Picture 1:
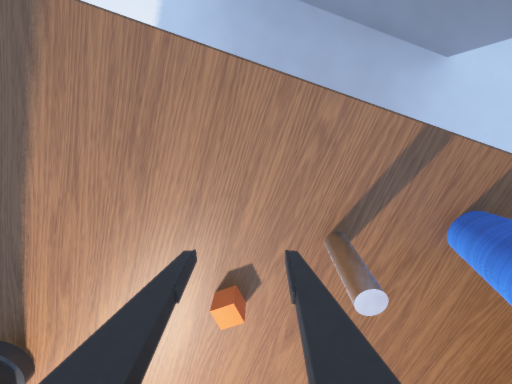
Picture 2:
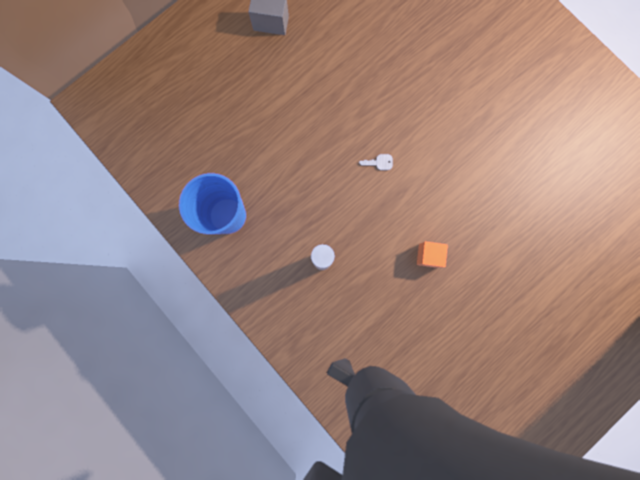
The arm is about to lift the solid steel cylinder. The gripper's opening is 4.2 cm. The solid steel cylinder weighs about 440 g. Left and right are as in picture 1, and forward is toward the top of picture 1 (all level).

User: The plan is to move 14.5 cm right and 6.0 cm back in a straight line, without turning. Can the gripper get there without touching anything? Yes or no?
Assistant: Yes
